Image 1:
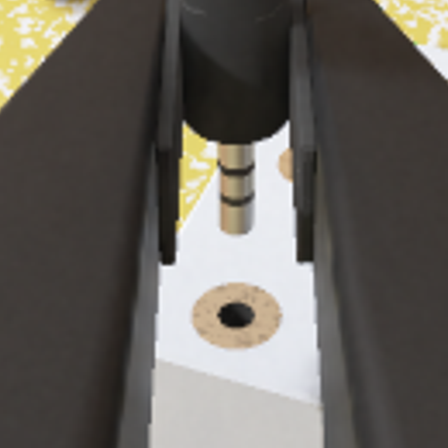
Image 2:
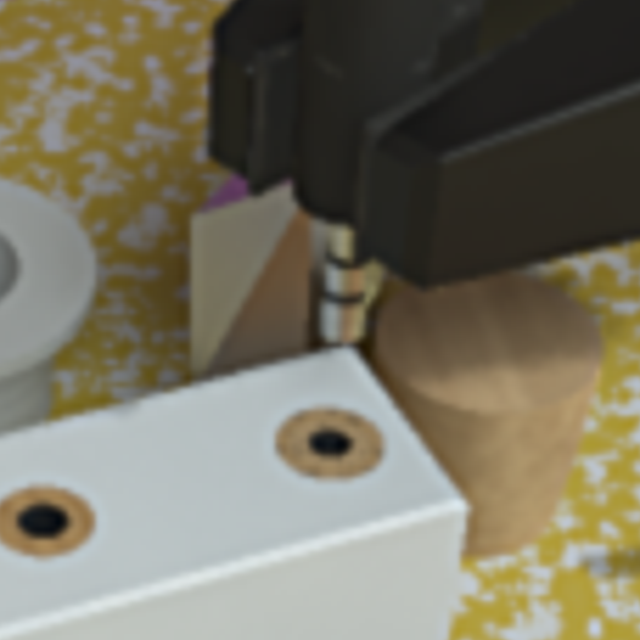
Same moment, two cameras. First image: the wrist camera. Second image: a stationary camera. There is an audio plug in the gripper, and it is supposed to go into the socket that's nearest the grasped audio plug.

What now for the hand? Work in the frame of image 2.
It's lined up and straight, so guide it straight in.
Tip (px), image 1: (236, 228)
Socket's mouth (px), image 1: (236, 315)
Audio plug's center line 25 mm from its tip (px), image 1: (235, 12)
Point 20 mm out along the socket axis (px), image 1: (236, 160)
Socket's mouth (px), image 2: (329, 443)
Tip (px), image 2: (340, 334)
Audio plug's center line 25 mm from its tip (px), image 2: (366, 66)
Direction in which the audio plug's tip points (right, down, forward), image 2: [-0.02, 0.65, 0.76]
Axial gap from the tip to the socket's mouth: 12 mm
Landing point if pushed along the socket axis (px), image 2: (329, 443)
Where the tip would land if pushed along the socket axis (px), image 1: (236, 315)

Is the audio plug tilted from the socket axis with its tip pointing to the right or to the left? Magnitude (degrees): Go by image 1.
0.0°

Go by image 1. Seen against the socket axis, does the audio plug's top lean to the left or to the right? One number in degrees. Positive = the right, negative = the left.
0.0
